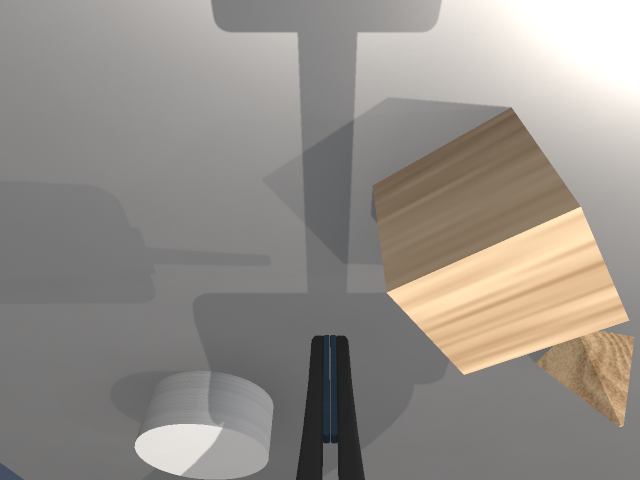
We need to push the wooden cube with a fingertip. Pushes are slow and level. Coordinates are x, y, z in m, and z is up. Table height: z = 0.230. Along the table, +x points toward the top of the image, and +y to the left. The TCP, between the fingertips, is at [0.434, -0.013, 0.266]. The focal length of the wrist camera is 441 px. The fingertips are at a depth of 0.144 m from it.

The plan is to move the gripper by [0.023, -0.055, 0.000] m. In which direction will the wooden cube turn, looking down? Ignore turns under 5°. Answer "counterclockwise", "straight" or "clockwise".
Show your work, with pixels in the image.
The push goes from [329, 339] to [518, 295].
In the image, it goes mostly right.
The center of mass is at [486, 245]. Projected to the push's height, it's at [498, 275].
The push's line passes below the center of mass.
Pushing right, below the center of mass, turns it counterclockwise.
Answer: counterclockwise

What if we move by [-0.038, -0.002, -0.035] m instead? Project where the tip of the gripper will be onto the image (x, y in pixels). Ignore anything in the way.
[333, 324]

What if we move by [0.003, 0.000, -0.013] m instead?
[329, 301]

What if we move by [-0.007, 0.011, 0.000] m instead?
[297, 351]

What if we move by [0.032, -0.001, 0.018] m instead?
[336, 325]

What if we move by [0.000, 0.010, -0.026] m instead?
[302, 281]
